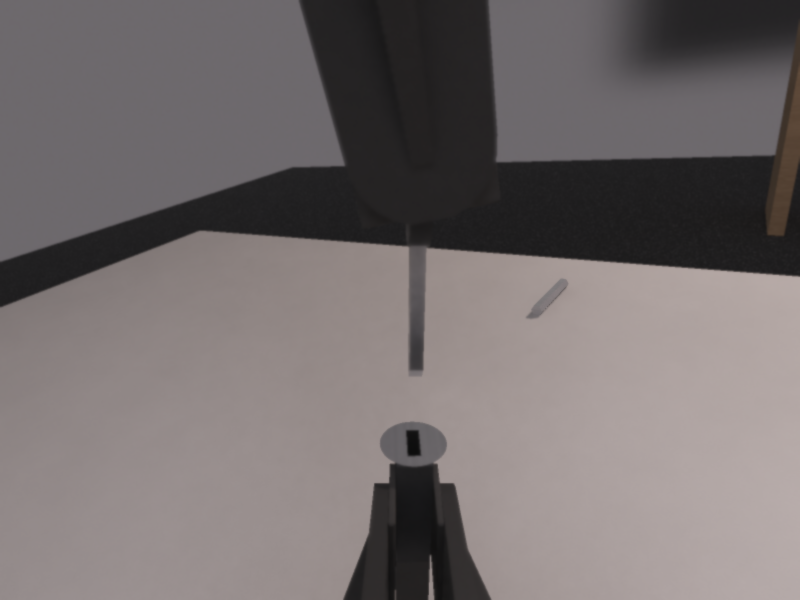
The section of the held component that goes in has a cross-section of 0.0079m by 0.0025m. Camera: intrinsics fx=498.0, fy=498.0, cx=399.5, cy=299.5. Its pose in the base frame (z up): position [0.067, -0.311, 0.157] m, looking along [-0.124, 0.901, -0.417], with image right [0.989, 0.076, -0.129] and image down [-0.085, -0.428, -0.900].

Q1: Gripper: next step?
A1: It's lined up and straight, so push it straight in.

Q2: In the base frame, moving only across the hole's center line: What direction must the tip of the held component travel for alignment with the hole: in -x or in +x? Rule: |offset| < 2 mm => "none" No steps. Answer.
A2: none

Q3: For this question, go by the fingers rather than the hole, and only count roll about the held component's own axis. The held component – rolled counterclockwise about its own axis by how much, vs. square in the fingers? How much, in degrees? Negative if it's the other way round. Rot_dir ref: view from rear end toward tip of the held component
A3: 0

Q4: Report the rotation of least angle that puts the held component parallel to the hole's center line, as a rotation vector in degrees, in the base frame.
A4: [0, 0, 0]

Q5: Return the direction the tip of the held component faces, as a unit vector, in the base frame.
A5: [-0.13, -0.03, -0.99]

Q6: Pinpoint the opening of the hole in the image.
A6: (413, 442)

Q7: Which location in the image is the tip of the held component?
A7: (414, 373)

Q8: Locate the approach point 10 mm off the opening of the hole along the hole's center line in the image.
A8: (414, 402)

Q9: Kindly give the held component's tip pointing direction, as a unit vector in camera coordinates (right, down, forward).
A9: [0.00, 0.92, 0.40]

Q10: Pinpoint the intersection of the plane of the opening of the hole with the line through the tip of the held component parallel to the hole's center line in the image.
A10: (413, 442)

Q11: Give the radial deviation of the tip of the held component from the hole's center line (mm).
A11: 0
